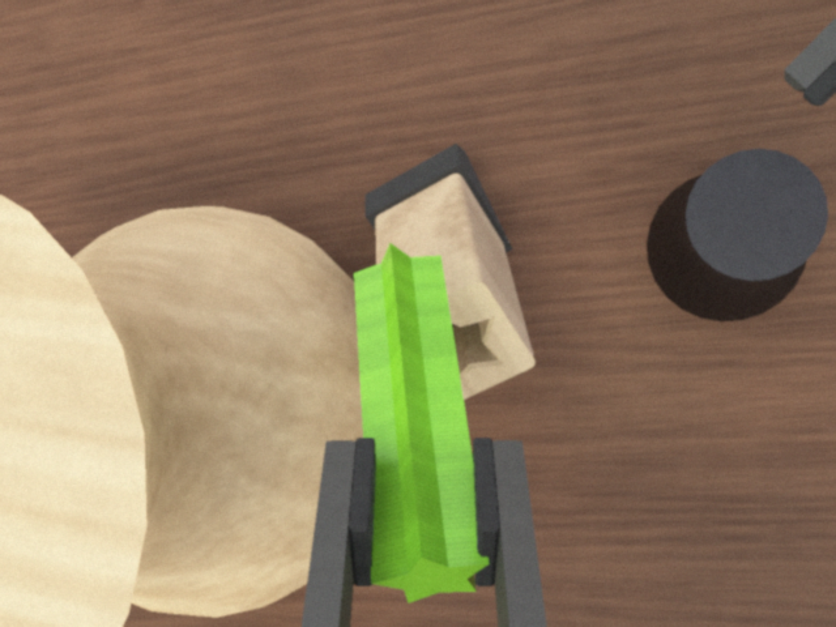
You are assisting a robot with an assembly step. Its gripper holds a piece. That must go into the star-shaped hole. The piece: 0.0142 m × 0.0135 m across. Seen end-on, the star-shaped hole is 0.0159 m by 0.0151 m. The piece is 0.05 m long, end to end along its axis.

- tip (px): x=400, y=273
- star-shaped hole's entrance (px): x=457, y=349

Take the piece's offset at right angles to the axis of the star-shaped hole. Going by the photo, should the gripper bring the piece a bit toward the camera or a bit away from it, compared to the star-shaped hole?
A bit away from the camera, 20.3 mm.

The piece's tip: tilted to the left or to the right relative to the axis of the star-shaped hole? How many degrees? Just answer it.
left, 1°
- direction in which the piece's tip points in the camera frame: [-0.10, -0.76, 0.64]

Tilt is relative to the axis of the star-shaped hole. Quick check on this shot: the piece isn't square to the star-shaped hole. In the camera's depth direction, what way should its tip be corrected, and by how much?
Away from the camera, 15°

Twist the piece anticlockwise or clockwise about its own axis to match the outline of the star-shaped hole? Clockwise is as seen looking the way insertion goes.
anticlockwise

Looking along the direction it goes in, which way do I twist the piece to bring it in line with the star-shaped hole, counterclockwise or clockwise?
Twist it 18° counterclockwise.
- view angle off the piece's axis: 48°
